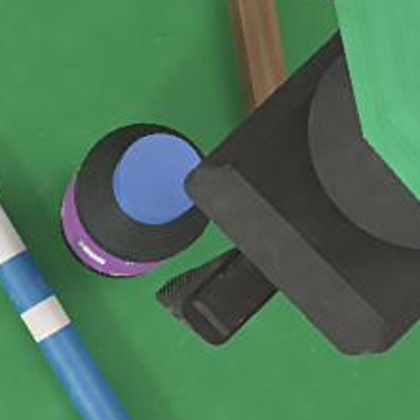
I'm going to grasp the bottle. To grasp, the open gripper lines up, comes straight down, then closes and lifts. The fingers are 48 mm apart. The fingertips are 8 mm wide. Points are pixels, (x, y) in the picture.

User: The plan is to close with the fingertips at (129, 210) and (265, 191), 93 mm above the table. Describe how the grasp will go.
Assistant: A finger hits the bottle on the way in.
